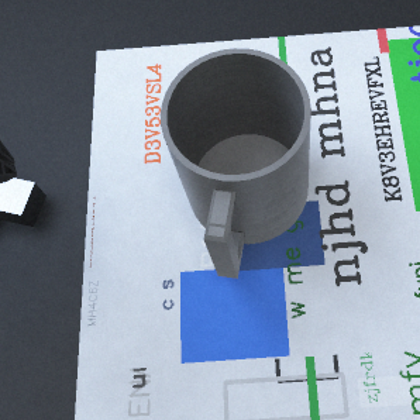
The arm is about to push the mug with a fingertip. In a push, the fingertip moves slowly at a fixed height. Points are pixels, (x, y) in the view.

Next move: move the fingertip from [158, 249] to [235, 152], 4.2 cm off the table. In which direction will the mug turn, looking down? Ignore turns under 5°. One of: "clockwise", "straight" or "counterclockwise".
clockwise

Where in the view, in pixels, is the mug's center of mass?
[241, 167]

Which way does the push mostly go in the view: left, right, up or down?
up
